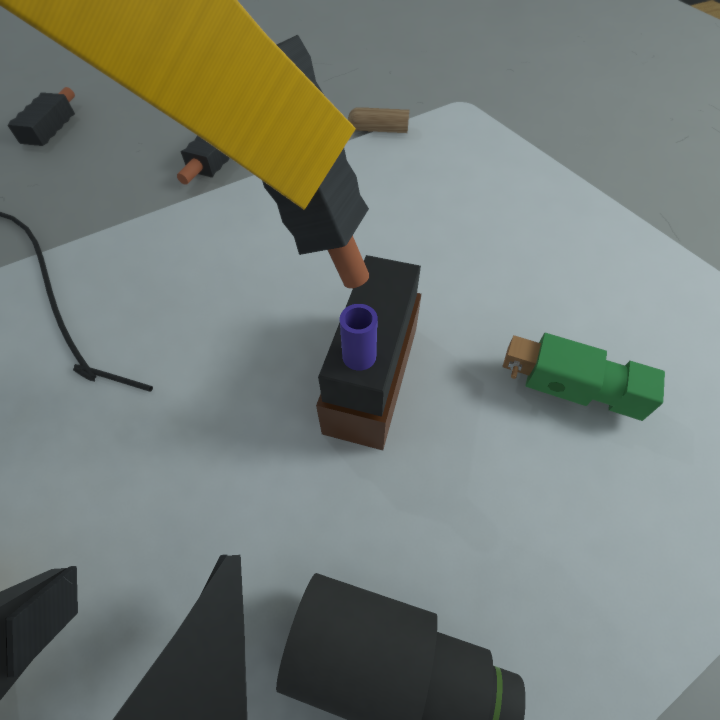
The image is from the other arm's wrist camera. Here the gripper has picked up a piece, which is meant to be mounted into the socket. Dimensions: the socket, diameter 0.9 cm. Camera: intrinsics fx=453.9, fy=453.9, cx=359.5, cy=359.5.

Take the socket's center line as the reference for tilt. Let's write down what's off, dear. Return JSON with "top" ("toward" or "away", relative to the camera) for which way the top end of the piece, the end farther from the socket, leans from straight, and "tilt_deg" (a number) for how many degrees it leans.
{"top": "away", "tilt_deg": 16}
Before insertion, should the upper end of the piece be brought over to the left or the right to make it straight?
right
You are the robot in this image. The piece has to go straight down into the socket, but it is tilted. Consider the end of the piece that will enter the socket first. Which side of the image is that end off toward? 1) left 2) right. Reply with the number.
2
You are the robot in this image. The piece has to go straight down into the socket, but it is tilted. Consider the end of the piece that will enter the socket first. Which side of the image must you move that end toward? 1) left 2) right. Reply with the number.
1
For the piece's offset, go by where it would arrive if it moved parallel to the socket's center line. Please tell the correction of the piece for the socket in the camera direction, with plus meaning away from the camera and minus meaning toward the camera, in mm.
-2.2 mm
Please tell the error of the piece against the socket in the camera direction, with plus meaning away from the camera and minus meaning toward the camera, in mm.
+2.2 mm
